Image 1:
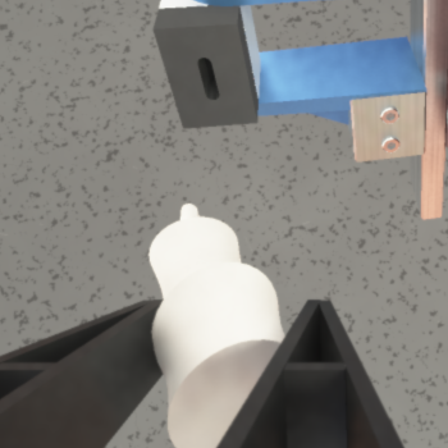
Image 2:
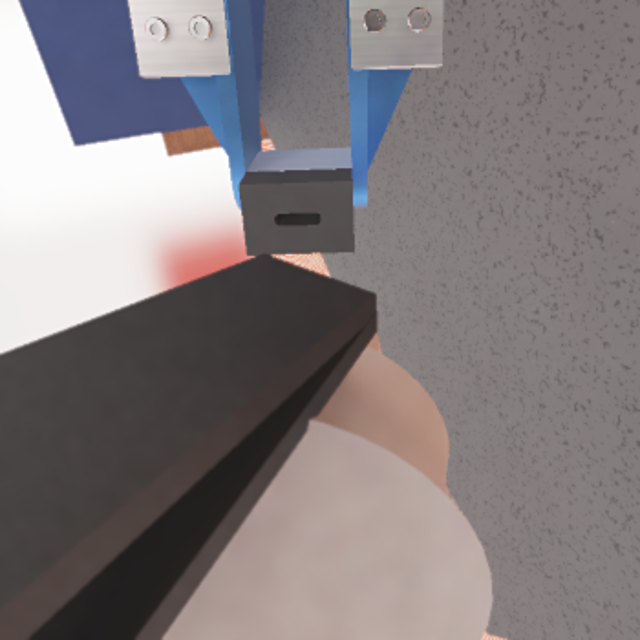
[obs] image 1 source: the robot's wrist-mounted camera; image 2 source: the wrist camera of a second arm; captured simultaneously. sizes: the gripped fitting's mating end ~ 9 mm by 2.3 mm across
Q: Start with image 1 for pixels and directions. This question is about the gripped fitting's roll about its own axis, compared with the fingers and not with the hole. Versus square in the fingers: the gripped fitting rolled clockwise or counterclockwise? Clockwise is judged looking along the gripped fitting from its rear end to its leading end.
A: clockwise

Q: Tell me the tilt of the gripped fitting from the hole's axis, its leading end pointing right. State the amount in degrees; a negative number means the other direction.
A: -15

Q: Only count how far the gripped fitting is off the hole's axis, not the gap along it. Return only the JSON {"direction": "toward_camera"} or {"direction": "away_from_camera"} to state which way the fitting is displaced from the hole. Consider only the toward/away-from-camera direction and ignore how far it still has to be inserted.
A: {"direction": "away_from_camera"}

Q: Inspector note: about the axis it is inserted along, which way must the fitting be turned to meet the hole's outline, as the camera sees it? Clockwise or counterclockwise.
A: counterclockwise

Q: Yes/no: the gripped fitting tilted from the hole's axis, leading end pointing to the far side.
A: yes

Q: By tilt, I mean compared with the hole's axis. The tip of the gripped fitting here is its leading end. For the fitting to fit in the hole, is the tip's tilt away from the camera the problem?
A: Yes
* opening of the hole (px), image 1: (208, 79)
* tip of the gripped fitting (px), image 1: (186, 223)
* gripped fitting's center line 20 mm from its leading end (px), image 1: (211, 307)
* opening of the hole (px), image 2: (298, 219)
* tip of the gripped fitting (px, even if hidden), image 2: (327, 331)
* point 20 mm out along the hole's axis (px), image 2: (287, 269)
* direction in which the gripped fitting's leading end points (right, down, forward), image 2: [0.03, -0.08, 1.00]
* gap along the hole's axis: 33.4 mm
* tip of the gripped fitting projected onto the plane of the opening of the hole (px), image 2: (332, 229)
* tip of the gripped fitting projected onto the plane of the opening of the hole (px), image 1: (204, 109)
